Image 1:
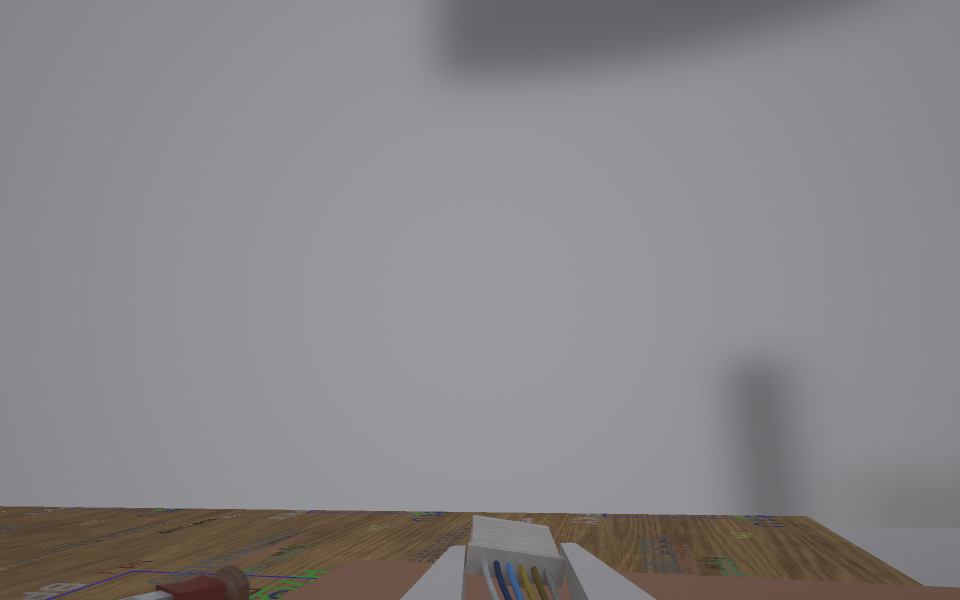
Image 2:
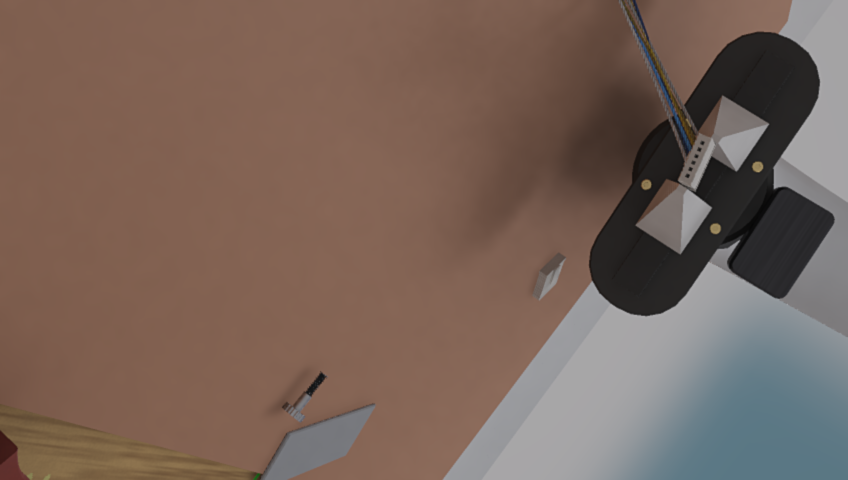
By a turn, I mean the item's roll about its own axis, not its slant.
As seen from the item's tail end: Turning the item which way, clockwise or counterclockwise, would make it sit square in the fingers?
counterclockwise
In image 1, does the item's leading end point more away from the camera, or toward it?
away
